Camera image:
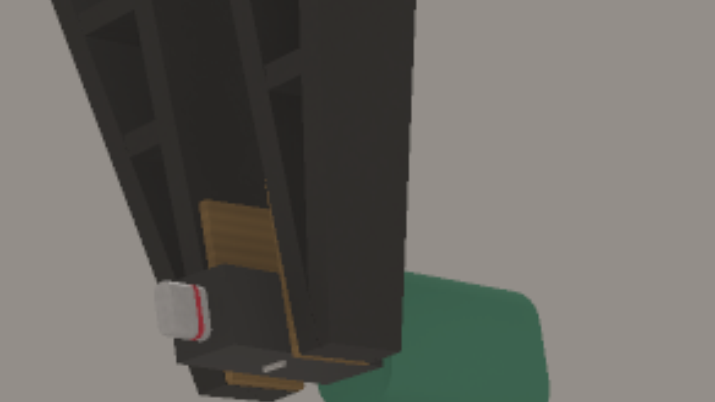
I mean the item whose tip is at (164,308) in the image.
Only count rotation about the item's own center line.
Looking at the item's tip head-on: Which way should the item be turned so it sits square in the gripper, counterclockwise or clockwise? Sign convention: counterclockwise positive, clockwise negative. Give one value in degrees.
+2
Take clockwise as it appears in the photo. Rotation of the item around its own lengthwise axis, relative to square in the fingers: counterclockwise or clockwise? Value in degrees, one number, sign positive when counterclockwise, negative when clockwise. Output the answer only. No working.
-2
